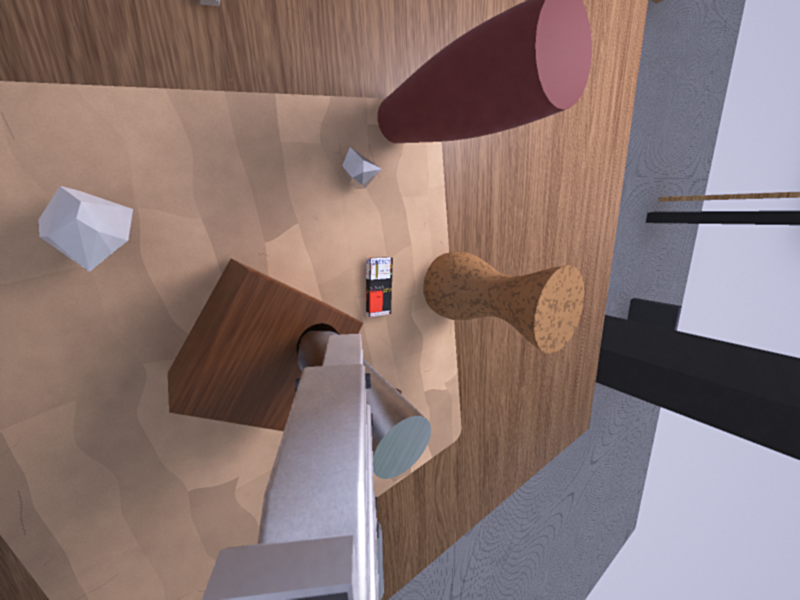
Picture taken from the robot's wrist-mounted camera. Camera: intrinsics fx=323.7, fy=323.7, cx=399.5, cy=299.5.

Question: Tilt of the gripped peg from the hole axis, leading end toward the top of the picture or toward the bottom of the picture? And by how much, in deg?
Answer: up, 8 degrees

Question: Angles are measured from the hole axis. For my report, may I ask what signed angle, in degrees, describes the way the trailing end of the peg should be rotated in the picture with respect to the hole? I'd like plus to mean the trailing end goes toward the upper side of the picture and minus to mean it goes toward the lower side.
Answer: +8°

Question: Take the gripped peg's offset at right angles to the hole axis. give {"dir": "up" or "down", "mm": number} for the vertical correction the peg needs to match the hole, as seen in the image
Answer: {"dir": "down", "mm": 3.7}

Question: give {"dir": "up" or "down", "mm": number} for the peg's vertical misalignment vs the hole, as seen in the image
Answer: {"dir": "up", "mm": 3.7}

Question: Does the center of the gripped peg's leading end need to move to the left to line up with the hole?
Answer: no

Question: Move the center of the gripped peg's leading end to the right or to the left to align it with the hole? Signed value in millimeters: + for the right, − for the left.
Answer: 4.7

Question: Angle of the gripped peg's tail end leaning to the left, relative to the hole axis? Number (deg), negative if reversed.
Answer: 0
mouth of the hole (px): (318, 345)
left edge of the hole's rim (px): (296, 350)
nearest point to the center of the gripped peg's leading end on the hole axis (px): (319, 345)
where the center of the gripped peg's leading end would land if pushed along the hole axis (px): (310, 340)
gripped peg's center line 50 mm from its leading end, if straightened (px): (353, 376)
